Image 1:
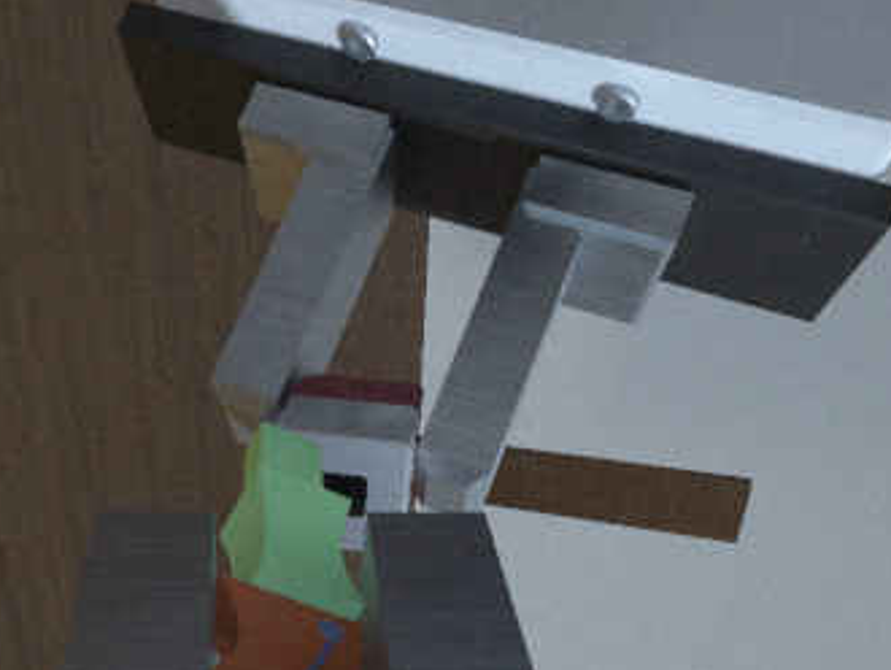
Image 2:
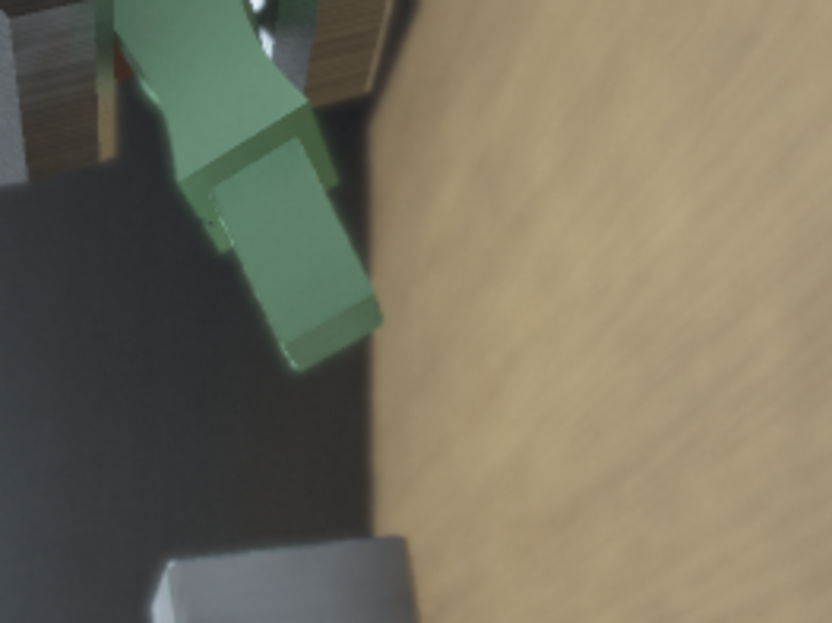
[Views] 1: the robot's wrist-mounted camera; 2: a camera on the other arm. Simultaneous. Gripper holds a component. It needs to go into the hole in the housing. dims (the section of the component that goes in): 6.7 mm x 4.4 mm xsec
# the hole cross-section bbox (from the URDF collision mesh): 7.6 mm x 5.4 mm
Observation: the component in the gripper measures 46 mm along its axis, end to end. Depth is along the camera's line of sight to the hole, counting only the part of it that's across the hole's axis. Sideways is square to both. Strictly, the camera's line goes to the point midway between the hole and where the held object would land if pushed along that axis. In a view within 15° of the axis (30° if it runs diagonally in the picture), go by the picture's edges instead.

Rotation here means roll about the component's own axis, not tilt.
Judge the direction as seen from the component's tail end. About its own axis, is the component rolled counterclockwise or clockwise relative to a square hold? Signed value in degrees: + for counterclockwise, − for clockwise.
-24.7
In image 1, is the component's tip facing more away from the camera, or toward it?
Away
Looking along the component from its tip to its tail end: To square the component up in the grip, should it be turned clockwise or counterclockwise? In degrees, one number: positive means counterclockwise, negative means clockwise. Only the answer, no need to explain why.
-24.7
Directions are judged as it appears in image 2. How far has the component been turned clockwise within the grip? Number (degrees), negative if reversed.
-24.7
